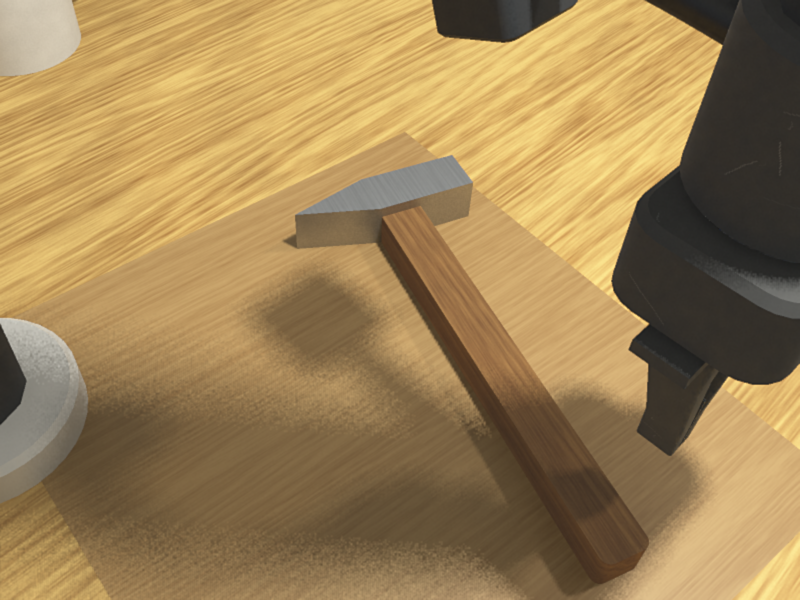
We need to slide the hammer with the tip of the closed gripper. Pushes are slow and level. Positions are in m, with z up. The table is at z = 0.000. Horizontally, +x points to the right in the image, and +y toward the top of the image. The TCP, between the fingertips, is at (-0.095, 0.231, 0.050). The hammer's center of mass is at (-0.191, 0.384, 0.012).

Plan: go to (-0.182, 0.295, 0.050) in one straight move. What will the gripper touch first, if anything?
Nothing
